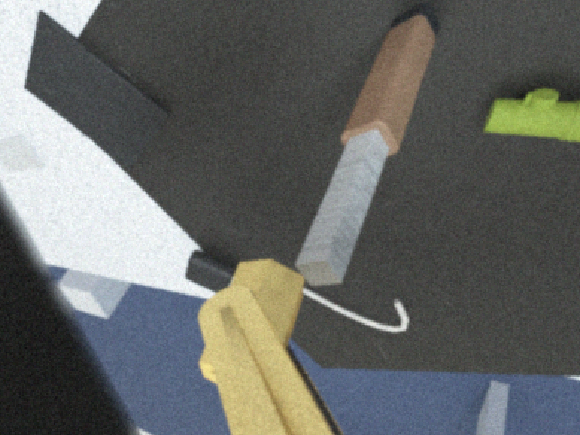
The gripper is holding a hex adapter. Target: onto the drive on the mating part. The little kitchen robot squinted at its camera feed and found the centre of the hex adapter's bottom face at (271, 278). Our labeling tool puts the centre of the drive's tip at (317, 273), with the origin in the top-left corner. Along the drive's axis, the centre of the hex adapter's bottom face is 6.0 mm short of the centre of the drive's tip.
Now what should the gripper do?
Swing the hex adapter's rear end 4° left and 4° towards the camera, pivoting on its leading end. Turn it 3° counterclockwise, as seen from its rear end. Shift the hex adapter 10.9 mm right and 1.8 mm towards the camera. Then slide it straight on.
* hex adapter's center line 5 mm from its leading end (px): (266, 292)
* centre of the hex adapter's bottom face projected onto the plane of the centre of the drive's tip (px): (278, 263)
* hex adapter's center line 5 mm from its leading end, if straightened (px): (265, 291)
